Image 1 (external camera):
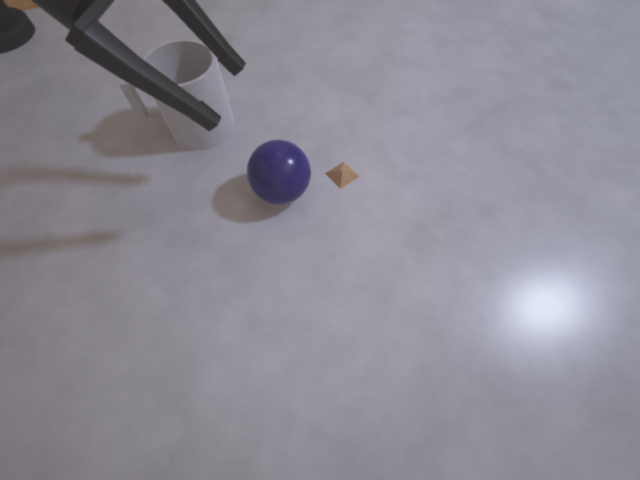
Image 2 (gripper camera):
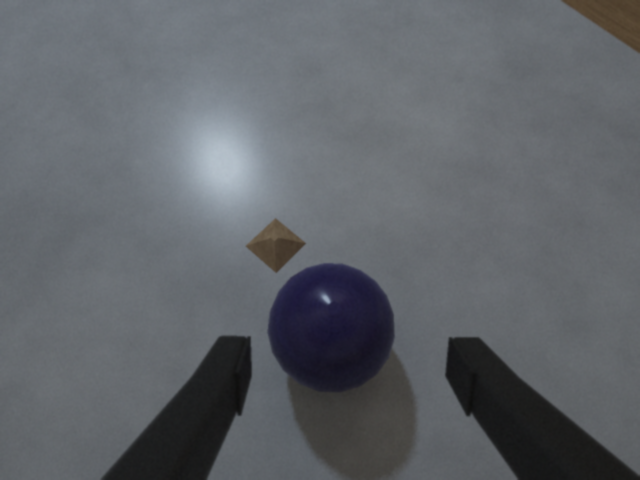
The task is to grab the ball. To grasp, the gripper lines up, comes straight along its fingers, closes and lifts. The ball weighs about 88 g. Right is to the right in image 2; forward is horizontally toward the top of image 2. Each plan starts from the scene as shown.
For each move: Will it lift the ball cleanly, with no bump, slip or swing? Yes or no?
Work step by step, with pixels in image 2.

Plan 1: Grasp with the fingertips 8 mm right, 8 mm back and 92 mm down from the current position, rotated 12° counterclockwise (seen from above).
Open fingertips: [294, 421] and [407, 394]
Their height above the table: 32 mm
Way in: clear.
Between the pads: nothing. They close 5 mm short of it.
Answer: No

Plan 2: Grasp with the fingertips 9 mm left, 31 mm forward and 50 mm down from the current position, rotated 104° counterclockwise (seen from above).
Open fingertips: [302, 245] and [334, 367]
Their height above the table: 74 mm
Way in: clear.
Between the pads: nothing. They close 7 mm short of it.
Answer: No
